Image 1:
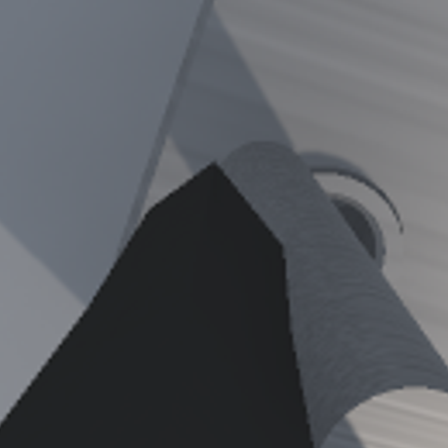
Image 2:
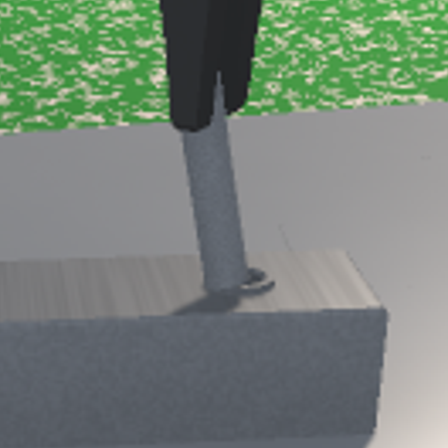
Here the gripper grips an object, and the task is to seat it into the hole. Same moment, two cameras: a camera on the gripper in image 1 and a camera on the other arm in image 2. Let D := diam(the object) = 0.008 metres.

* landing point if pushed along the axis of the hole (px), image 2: (226, 288)
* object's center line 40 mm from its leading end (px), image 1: (349, 368)
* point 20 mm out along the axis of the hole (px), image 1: (318, 371)
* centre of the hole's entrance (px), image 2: (240, 275)
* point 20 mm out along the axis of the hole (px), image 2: (245, 164)
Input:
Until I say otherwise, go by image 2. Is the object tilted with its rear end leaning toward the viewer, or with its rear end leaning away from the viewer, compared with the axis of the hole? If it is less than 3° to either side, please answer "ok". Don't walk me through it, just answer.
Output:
away
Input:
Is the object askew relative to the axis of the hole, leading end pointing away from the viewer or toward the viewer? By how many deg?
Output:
toward, 5°
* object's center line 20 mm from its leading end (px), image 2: (209, 168)
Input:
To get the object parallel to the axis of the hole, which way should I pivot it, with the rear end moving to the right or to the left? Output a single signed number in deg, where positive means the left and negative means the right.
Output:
-11
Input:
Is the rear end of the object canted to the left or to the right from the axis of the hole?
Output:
left
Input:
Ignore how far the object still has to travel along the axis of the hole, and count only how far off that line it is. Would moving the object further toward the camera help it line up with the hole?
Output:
No
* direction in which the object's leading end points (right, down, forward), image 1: [-0.19, -0.03, 0.98]
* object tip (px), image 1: (261, 192)
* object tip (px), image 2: (227, 282)
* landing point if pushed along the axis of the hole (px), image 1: (262, 187)
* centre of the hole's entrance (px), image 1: (322, 251)
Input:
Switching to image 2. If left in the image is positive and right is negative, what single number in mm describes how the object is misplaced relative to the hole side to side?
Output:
+2 mm
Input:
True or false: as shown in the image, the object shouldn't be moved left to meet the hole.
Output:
True
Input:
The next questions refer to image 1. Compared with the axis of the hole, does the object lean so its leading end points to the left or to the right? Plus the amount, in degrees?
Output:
left, 9°
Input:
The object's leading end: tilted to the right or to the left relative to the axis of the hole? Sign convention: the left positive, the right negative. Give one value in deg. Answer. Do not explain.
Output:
9
